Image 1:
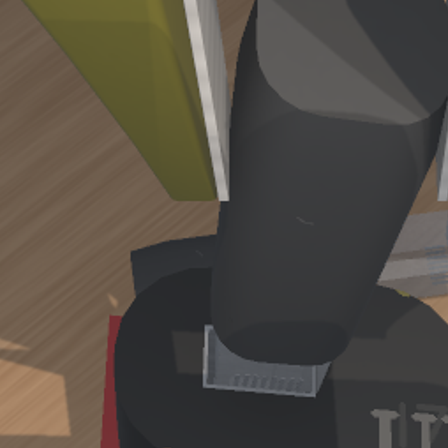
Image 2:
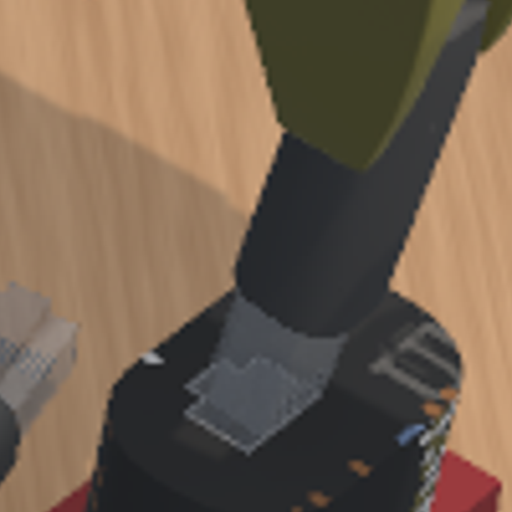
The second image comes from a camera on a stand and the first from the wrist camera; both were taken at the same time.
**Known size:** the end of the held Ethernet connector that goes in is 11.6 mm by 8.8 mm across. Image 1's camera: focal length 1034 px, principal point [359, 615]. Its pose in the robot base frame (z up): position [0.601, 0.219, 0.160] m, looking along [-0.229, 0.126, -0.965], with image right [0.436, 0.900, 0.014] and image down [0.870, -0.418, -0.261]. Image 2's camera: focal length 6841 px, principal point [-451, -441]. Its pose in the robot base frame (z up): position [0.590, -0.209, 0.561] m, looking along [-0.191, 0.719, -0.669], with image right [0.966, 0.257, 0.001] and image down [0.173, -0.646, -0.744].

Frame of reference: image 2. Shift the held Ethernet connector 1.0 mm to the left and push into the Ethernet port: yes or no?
No. Tilt the held Ethernet connector's rear end 5.6° to the left and 2.9° away from the viewer, pivoting on its leading end. Then make that move, and push it straight in.
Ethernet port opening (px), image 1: [260, 361]
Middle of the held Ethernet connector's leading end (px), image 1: [266, 362]
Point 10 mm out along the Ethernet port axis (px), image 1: [270, 315]
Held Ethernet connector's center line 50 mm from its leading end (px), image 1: [346, 71]
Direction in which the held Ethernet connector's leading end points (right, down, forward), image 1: [-0.19, 0.15, 0.97]
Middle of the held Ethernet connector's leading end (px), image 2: [266, 394]
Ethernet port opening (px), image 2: [253, 403]
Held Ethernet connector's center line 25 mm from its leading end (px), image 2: [335, 211]
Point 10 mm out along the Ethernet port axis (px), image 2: [271, 326]
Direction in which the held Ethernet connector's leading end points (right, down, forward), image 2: [-0.20, 0.77, 0.60]
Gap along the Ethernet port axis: 1.5 mm
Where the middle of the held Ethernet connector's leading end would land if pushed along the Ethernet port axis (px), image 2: [263, 405]
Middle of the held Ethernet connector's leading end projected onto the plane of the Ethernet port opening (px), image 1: [265, 368]
